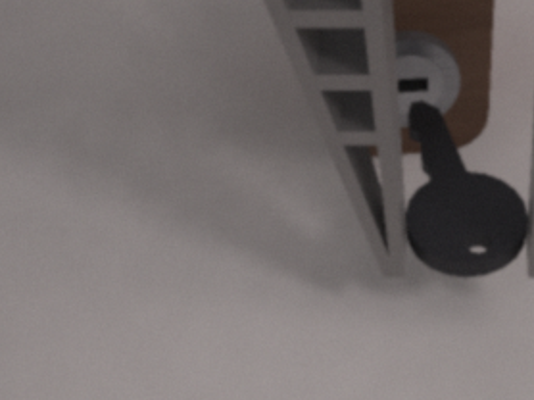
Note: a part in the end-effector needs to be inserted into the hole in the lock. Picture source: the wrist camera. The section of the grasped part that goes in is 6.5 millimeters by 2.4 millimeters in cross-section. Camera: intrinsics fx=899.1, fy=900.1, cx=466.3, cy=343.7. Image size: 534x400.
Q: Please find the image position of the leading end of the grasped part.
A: (416, 106)
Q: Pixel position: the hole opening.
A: (408, 85)
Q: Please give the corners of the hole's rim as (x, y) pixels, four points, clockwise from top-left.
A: (388, 79), (428, 77), (428, 90), (389, 93)
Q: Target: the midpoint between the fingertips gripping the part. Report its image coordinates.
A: (466, 260)
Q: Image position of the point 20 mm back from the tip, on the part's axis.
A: (450, 185)
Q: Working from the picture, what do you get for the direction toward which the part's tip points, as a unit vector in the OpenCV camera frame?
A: [-0.31, -0.79, 0.53]
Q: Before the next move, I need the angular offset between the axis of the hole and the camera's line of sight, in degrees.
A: 37°
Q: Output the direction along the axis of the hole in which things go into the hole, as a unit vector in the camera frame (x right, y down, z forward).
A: [-0.14, -0.79, 0.60]
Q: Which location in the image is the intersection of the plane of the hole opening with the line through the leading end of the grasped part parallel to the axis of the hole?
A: (413, 84)
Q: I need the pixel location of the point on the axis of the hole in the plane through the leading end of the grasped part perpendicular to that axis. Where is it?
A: (412, 107)
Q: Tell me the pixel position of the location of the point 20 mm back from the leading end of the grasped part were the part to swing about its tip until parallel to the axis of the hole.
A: (429, 184)
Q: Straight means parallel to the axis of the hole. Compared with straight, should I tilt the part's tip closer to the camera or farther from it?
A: Farther from the camera.
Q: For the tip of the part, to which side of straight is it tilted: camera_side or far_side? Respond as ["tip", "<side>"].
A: ["tip", "camera_side"]
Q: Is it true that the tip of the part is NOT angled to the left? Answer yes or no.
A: no
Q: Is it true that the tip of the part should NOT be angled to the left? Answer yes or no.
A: yes
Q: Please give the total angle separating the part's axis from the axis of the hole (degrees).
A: 10°
